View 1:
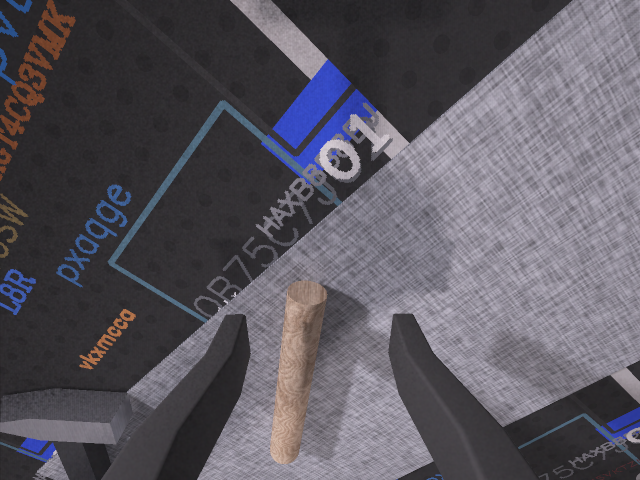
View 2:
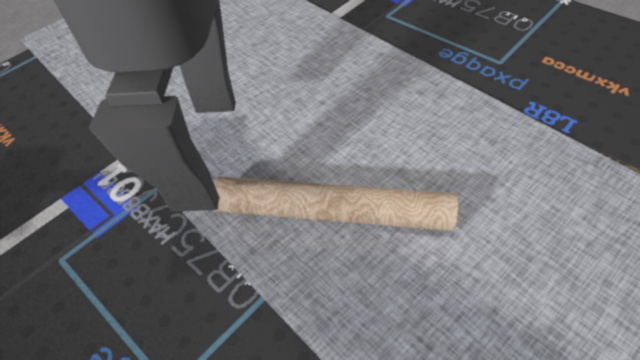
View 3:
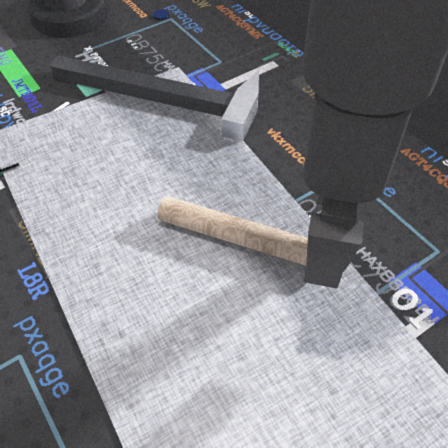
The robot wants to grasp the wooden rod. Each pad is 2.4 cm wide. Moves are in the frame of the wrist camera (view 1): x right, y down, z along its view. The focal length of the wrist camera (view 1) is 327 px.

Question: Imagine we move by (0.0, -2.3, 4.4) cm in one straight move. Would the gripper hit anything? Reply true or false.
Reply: true
